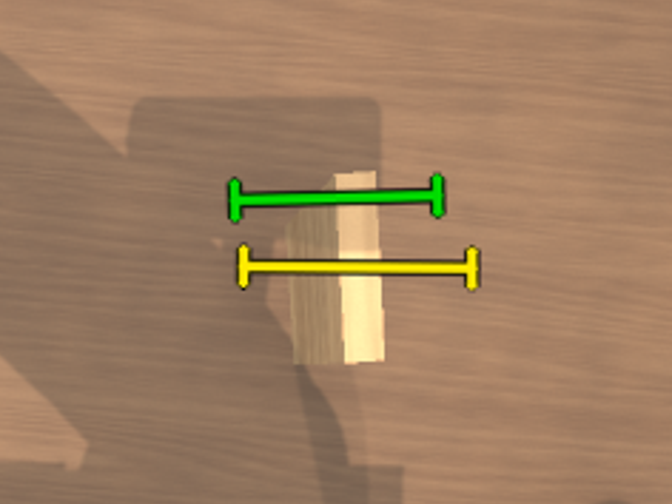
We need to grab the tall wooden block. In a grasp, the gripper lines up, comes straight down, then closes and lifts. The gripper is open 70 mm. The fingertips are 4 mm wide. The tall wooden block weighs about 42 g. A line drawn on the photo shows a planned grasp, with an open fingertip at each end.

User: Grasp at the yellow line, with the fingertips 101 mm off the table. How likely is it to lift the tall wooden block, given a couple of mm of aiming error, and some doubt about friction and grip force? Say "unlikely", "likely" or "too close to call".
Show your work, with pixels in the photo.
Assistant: Open fingertips: (243, 266) and (472, 268)
Way in: clear.
Between the pads: nothing. They close 3 mm short of it.
Answer: unlikely
